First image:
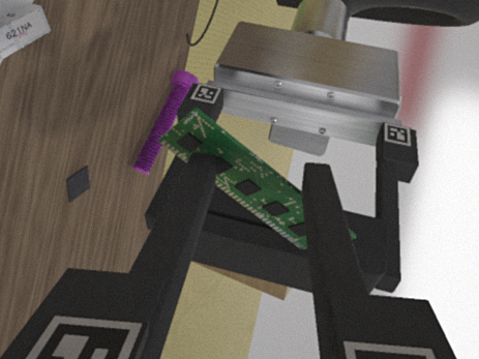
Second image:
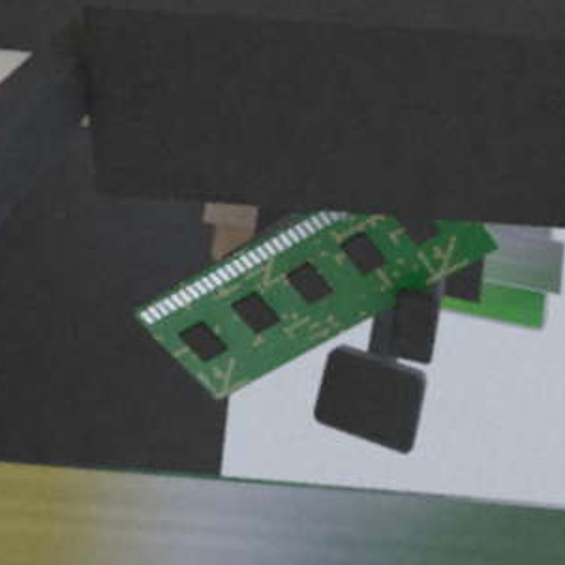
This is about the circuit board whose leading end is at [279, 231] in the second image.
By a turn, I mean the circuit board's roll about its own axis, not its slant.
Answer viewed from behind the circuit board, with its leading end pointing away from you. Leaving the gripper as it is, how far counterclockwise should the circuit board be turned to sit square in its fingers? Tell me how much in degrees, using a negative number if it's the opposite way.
21
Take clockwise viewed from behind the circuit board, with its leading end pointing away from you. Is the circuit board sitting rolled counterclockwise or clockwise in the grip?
clockwise
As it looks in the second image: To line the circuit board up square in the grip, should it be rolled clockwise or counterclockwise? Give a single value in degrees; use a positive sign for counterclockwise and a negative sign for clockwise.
-21
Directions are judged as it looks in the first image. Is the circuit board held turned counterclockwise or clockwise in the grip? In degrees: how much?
clockwise, 21 deg
